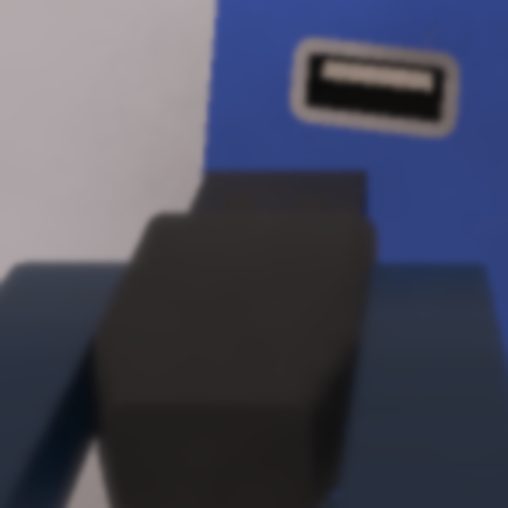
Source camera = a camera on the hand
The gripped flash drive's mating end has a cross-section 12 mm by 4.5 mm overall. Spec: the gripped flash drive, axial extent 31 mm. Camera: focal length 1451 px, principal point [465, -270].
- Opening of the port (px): [374, 87]
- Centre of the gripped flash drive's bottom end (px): [287, 197]
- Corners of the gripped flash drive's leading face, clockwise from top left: [204, 167], [368, 168], [369, 226], [206, 225]
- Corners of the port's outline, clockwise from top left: [308, 50], [446, 66], [442, 124], [303, 107]
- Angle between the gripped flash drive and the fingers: 0°
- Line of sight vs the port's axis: 17°
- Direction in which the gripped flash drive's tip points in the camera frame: [0.01, -0.13, 0.99]
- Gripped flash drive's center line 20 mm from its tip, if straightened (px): [199, 298]
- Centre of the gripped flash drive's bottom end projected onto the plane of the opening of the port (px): [353, 120]

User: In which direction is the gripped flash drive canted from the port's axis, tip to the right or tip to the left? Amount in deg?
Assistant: Left, 8°

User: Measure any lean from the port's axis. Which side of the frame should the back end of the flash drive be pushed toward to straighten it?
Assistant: Left

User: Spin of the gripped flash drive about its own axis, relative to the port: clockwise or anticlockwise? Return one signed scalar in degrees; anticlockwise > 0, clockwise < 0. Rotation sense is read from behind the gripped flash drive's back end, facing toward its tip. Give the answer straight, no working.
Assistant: 4

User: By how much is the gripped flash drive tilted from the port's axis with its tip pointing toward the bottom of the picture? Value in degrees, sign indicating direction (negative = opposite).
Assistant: -8

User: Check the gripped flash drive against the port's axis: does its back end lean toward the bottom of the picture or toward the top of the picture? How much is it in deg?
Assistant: Down, 8°

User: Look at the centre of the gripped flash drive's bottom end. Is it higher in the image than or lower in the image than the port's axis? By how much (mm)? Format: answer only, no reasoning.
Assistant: Lower, 3 mm

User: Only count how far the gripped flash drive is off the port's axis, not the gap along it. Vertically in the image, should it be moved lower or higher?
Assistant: Higher

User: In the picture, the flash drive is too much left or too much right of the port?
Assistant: Too much left

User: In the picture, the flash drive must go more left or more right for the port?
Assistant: More right

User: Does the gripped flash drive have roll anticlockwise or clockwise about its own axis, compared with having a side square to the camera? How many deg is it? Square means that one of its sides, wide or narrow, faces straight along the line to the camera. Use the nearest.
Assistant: Anticlockwise, 16°
